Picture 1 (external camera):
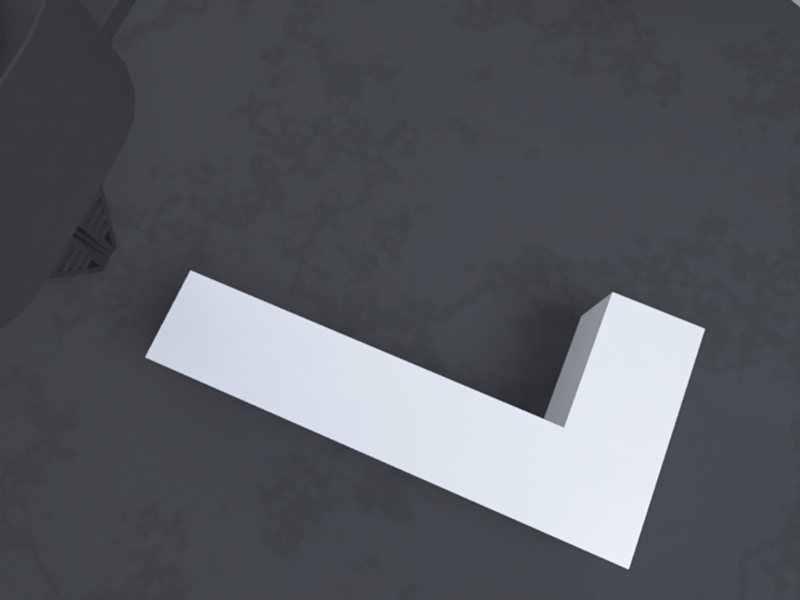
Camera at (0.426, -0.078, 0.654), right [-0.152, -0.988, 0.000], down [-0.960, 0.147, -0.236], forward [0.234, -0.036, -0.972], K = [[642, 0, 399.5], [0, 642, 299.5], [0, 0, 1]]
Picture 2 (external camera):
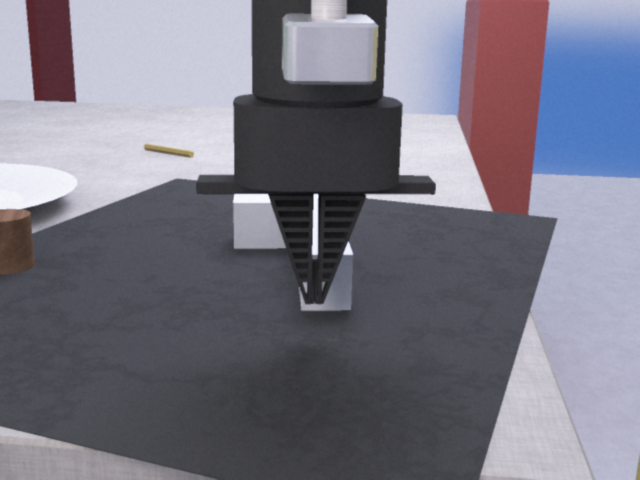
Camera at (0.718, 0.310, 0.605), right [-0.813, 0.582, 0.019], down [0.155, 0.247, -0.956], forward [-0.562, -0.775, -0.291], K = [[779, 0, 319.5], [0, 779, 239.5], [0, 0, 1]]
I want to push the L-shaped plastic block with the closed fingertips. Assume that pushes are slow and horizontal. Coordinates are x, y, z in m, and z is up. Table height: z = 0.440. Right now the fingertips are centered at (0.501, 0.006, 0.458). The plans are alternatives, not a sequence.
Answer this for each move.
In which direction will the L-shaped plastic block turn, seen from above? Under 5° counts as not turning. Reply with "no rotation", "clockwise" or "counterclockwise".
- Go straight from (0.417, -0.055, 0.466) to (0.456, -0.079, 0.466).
clockwise
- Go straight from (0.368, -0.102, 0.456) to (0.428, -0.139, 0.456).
counterclockwise
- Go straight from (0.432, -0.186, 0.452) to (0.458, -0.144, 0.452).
counterclockwise
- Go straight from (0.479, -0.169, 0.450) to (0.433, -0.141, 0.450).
clockwise
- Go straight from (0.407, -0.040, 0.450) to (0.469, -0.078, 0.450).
clockwise
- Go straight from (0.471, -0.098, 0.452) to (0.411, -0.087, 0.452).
counterclockwise
